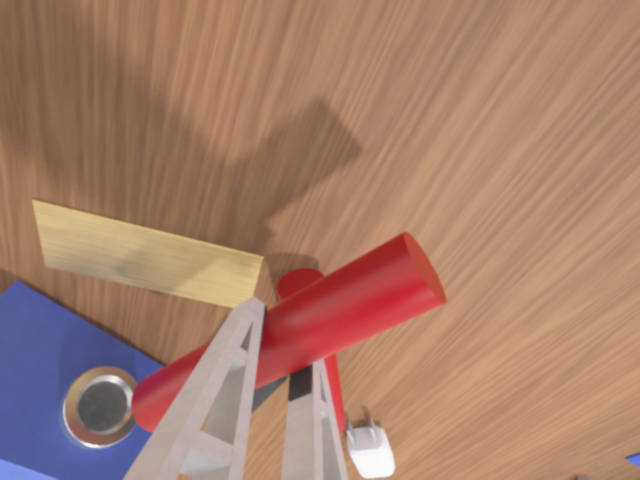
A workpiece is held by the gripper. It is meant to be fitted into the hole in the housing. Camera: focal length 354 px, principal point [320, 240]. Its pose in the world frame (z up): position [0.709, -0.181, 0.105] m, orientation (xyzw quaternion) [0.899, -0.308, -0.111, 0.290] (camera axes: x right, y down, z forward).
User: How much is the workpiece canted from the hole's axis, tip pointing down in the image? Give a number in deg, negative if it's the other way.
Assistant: 0
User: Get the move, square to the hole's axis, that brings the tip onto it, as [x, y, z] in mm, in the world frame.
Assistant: [0.0, 1.6, -11.3]
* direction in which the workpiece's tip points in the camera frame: [-0.79, 0.49, 0.38]
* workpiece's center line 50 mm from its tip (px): [264, 347]
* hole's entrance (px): [106, 403]
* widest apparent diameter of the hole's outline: 52 px
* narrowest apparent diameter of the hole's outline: 47 px
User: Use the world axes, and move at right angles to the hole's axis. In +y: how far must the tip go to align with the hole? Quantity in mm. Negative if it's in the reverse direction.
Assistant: 1.6
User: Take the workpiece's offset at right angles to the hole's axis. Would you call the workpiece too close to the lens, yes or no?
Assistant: Yes
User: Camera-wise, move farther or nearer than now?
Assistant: Farther
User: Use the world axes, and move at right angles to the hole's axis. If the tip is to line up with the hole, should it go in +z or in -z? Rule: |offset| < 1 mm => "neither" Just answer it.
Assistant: -z
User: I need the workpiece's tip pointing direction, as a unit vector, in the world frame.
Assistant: [-1.00, 0.00, -0.01]
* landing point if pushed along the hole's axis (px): [95, 434]
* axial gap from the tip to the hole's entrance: 38.7 mm
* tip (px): [157, 402]
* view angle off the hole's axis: 31°
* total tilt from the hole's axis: 0°
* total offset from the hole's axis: 11.4 mm
